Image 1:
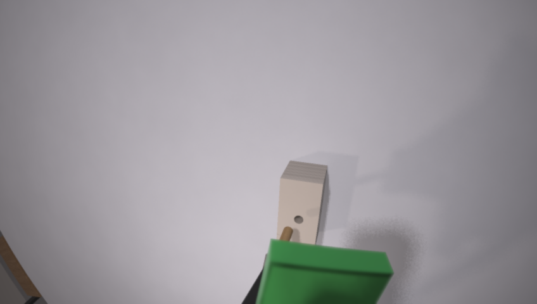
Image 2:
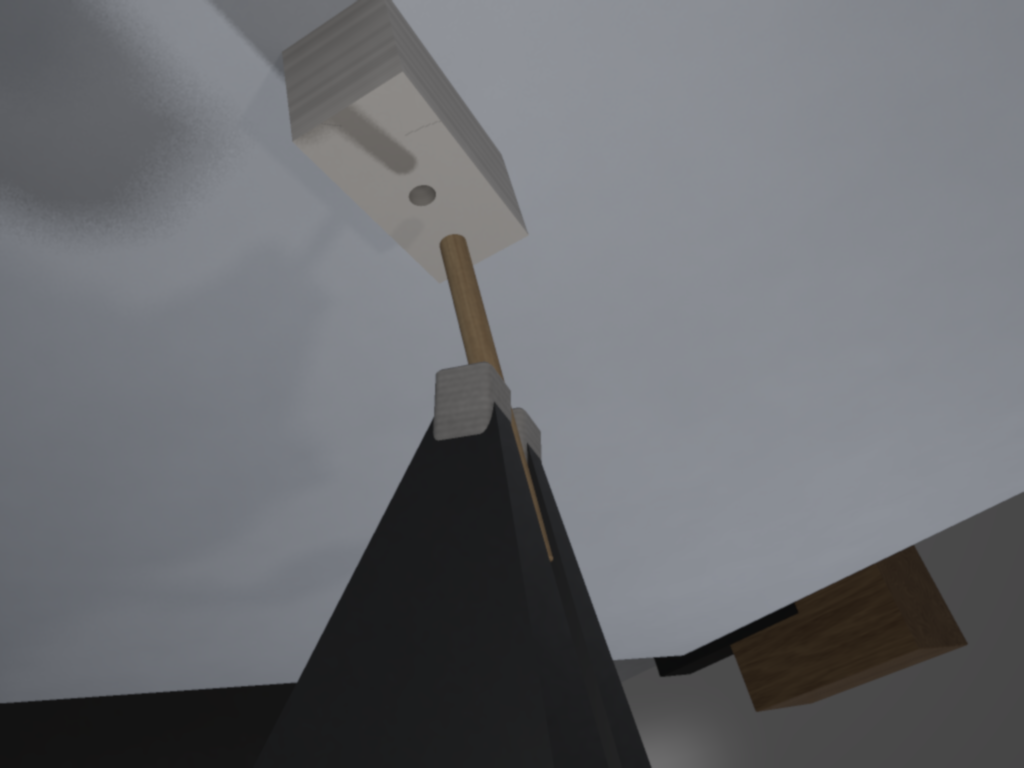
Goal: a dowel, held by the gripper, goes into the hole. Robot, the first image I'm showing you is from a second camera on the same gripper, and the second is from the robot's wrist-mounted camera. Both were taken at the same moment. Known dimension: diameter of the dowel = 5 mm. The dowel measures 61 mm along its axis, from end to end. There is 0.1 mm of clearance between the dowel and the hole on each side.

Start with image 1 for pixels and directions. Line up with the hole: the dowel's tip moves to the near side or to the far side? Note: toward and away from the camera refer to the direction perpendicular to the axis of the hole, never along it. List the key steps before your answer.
Image 1: tip at (288, 230), hole at (298, 219)
Image 2: tip at (452, 244), hole at (422, 195)
Let g be the gap along the axis, d the offset away from image 1's camera, and s the offset to the right in image 1
s ≈ -3.2 mm
In image 1 it looks 6.9 mm out along the axis: 0.55 g + 0.83 d + 0.01 s = 6.9
In image 2 it looks 9.3 mm out along the axis: 0.68 g - 0.72 d + 0.14 s = 9.3
Solving: g = 13.6 mm, d = -0.7 mm
Answer: far side

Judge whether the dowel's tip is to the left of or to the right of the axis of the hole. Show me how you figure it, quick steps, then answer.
Tip at (288, 230), hole at (298, 219)
Gap along the axis ≈ 13.6 mm
Pushed straight in, it lands at (293, 216)
Its miss has a component of 5.9 px left
Scale that way ≈ 1.84 px/mm
Offset = 5.9 / 1.84 = 3.2 mm
Answer: left

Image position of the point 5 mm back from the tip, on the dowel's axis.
(286, 236)

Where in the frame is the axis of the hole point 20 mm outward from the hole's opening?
(291, 240)

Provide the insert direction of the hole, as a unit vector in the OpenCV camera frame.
[0.26, -0.35, 0.90]

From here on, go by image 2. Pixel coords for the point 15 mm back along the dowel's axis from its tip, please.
(469, 307)

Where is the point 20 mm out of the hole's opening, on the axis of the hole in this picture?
(441, 274)

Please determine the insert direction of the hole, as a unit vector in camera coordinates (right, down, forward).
[-0.24, -0.82, 0.53]

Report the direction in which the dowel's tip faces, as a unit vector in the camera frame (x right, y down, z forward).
[-0.24, -0.82, 0.53]

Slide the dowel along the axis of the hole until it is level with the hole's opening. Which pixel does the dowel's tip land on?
(439, 192)

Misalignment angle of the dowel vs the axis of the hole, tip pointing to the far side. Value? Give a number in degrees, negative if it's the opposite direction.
0
